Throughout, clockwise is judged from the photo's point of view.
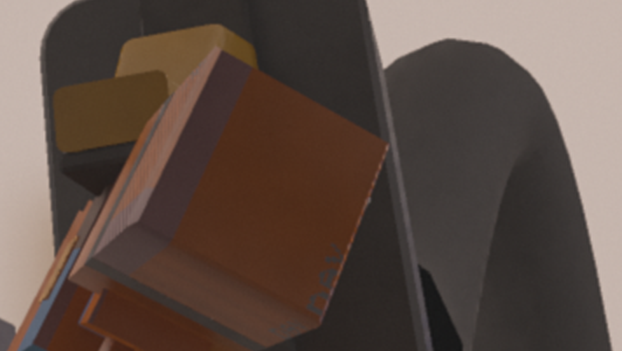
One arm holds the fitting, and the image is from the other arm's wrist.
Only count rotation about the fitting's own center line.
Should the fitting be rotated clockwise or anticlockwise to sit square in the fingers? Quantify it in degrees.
Anticlockwise, 31 degrees
